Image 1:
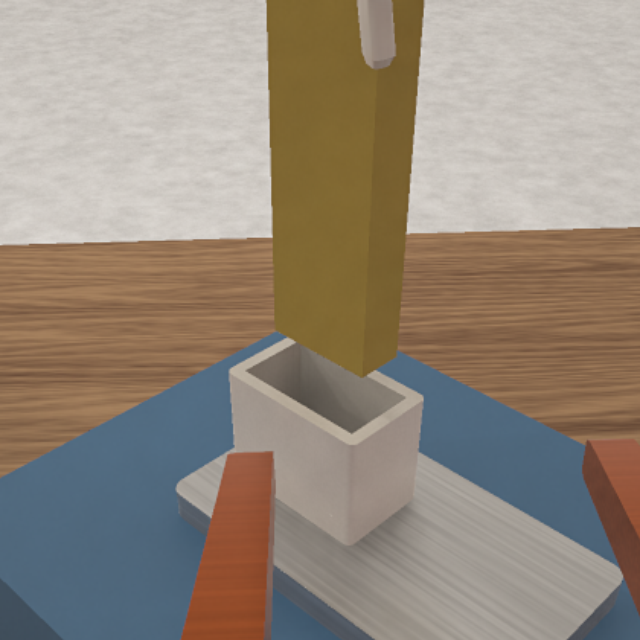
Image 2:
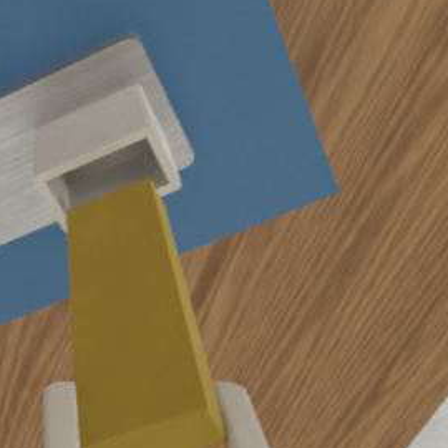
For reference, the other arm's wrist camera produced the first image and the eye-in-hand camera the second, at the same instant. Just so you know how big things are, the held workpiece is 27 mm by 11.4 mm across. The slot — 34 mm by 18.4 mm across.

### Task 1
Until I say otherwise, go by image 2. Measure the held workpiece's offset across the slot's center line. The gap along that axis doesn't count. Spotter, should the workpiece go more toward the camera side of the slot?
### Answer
Yes

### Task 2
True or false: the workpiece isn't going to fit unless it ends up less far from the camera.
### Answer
True

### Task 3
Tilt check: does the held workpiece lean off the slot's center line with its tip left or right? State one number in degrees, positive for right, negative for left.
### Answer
0

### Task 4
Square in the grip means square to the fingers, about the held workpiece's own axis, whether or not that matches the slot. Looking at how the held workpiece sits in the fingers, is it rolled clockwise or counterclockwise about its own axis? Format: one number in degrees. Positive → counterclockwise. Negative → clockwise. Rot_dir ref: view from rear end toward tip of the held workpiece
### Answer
27

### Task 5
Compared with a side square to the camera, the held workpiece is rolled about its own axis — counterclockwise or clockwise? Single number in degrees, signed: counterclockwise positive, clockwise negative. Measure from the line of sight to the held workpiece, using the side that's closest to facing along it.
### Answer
17

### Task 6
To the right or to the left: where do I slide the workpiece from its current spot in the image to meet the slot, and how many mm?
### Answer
To the left, 1.1 mm
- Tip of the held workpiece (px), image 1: (334, 345)
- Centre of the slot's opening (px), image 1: (324, 383)
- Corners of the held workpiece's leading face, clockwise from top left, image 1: (278, 331), (309, 315), (393, 358), (361, 378)
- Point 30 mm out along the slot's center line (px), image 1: (325, 266)
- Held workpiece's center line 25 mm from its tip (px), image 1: (337, 243)
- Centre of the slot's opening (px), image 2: (107, 182)
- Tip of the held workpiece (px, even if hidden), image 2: (115, 207)
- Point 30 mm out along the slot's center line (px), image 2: (117, 243)
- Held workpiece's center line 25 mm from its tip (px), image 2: (123, 261)
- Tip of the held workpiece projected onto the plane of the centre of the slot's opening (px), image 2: (112, 190)
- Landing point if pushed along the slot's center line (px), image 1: (333, 377)

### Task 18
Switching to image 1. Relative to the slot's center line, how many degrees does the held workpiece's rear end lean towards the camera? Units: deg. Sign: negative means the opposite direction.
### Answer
0
